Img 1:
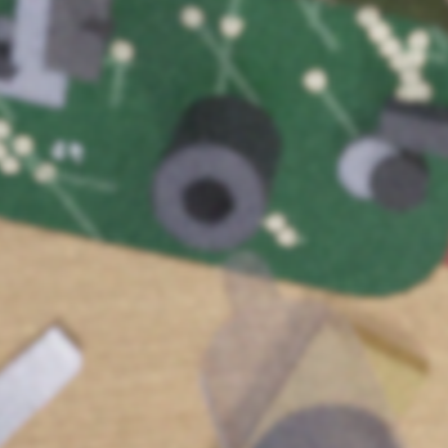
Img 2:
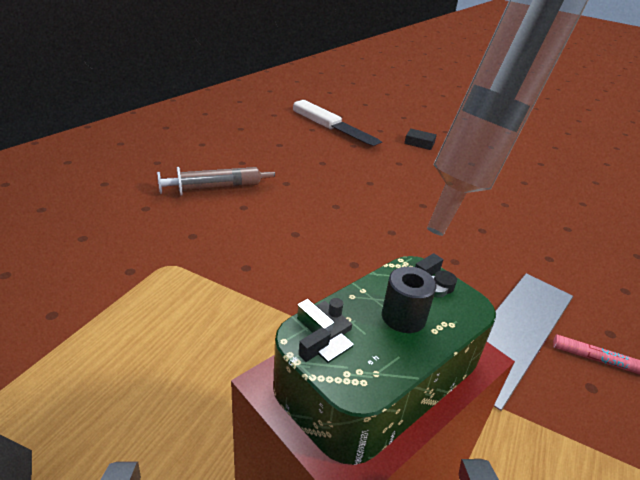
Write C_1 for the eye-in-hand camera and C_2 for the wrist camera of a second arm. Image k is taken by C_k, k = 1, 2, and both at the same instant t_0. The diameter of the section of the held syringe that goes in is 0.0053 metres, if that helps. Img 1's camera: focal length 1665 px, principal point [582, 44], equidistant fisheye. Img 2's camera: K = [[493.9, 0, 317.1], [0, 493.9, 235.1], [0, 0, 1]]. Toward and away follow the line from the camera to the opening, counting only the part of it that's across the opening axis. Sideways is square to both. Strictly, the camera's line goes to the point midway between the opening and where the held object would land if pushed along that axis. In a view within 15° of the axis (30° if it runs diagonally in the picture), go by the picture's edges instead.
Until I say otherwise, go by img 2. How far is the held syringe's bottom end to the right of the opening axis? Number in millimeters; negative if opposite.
2.2
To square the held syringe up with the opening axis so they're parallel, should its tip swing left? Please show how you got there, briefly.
Tip at [435, 231]
50 mm back along its center line: [537, 22]
If it were straight, that would be at [494, 11]
The difference has a component of 49.3 px right
At about 5.3 px/mm, that's 49.3 / 5.3 = 9.3 mm
Its rear end leans asin(9.3 / 50) = 11° that way, so its tip points left
So: no
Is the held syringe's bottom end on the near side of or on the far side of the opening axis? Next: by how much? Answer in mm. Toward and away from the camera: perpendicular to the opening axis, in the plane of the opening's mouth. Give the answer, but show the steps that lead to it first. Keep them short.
Img 2: tip at [435, 231], opening at [412, 280]
Img 1: tip at [243, 270], opening at [207, 200]
Let g be the gap along the axis, d the offset away from img 2's camera, and s the offset to the right in img 2
s ≈ 2.2 mm
In img 2 it looks 12.9 mm out along the axis: 0.78 g + 0.63 d - 0.01 s = 12.9
In img 1 it looks 5.0 mm out along the axis: 0.51 g - 0.55 d + 0.66 s = 5.0
Solving: g = 12.5 mm, d = 5.1 mm
So: far side, 5.1 mm
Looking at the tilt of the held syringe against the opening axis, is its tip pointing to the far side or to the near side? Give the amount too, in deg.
near side, 19°
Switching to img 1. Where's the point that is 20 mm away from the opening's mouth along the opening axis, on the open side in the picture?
[169, 307]
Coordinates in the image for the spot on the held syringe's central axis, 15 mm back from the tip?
[280, 367]
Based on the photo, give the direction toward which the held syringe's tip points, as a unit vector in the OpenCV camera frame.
[-0.38, -0.45, 0.81]
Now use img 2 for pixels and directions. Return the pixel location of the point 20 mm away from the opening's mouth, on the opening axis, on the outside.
[429, 214]
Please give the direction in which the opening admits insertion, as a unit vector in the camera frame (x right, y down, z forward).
[-0.08, 0.81, 0.59]
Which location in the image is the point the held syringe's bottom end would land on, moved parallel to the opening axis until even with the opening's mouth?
[424, 270]
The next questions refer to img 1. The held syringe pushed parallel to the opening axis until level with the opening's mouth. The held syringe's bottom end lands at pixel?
[262, 206]
